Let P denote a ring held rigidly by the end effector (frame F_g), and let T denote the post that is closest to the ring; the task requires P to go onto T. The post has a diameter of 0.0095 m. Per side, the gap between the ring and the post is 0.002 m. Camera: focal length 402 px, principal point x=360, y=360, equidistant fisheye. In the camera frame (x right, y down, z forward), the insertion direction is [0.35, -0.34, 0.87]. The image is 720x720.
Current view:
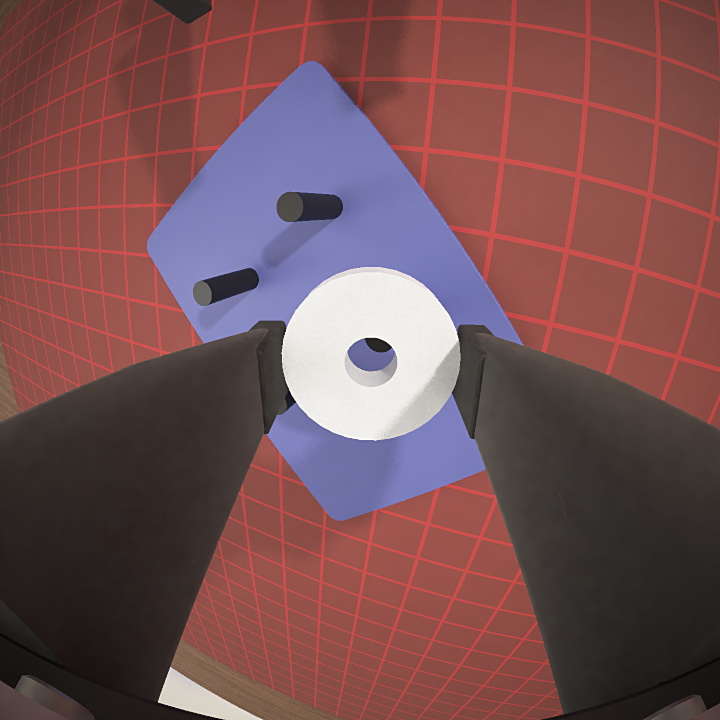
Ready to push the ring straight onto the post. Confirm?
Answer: Not yet. Tilt the ring's back end 18° left, pivoting on its leading end. Then push it straight on.
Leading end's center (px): x=371, y=349
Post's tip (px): x=379, y=337
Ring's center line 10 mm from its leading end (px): x=371, y=361
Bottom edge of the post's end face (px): x=379, y=352
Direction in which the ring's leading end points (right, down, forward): [0.03, -0.35, 0.94]
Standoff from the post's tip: 8.4 mm
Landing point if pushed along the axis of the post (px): x=380, y=340
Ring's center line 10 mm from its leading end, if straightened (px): x=358, y=361
